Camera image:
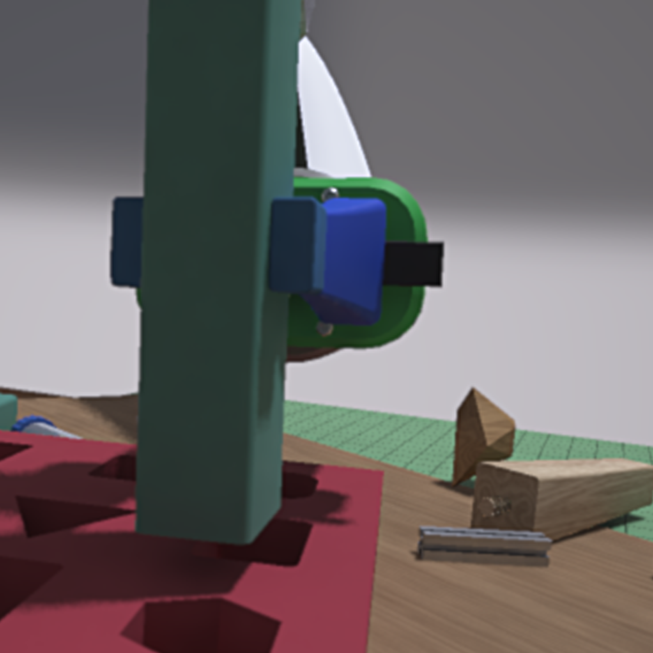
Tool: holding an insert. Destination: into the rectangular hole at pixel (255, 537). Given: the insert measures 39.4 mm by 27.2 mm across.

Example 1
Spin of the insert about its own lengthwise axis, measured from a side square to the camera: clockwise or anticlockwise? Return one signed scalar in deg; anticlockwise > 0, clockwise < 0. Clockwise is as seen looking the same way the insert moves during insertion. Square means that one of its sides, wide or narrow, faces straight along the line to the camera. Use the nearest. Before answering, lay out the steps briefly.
Across its bottom, its midline runs from (159, 512) to (266, 523)
Square to the camera, that would run from (156, 516) to (268, 519)
So it's rolled about 15° clockwise
Final answer: -15
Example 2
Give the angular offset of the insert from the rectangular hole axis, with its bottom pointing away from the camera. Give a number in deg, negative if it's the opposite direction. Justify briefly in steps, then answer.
If it were straight, the insert would be seen about 73° from end-on
It's seen about 76° from end-on
Its rear end leans 76 - 73 = 3° further from the camera, so its bottom points nearer to the camera
Final answer: -3
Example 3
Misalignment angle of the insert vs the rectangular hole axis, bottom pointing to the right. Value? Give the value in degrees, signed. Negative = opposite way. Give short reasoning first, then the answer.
Bottom at (212, 517)
50 mm back along its center line: (219, 311)
If it were straight, that would be at (224, 312)
The difference has a component of 5.8 px to the left
At about 4.23 px/mm, that's 5.8 / 4.23 = 1.4 mm
Its rear end leans asin(1.4 / 50) = 2° that way, so its bottom points to the right
Final answer: 2
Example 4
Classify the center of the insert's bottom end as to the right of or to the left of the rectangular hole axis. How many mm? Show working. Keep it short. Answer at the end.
Bottom at (212, 517), rectangular hole at (255, 537)
Gap along the axis ≈ 10.1 mm
Pushed straight in, it lands at (209, 557)
Its miss has a component of 44.2 px to the left
Scale that way ≈ 3.92 px/mm
Offset = 44.2 / 3.92 = 11.3 mm
Final answer: left, 11.3 mm
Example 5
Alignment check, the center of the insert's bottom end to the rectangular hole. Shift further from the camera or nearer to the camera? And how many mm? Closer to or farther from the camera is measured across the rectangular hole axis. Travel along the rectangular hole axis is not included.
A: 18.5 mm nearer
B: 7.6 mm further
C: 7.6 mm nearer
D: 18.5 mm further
D
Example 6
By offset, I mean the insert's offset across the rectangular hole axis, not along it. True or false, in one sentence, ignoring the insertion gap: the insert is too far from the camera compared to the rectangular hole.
False, it is not too far from the camera.
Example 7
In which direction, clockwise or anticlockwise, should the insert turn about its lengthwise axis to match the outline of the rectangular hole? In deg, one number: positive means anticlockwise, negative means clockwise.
3
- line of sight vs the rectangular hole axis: 72 deg
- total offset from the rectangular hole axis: 21.6 mm
